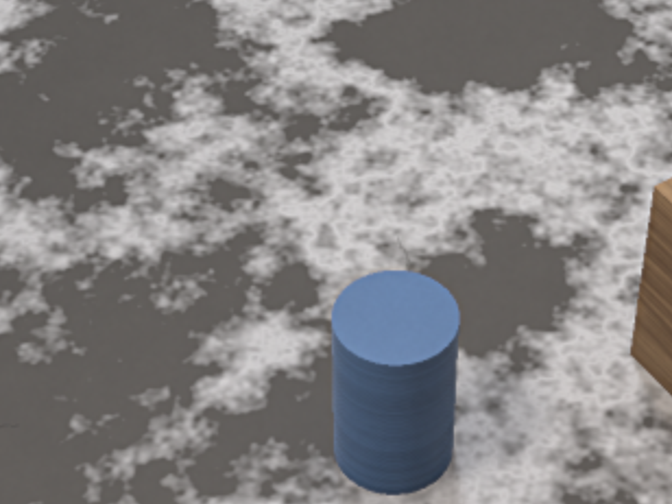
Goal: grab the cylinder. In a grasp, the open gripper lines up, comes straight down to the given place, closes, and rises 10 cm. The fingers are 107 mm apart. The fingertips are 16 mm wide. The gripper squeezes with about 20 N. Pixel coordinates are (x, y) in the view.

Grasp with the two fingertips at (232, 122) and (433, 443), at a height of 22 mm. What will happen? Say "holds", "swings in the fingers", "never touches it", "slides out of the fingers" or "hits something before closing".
holds
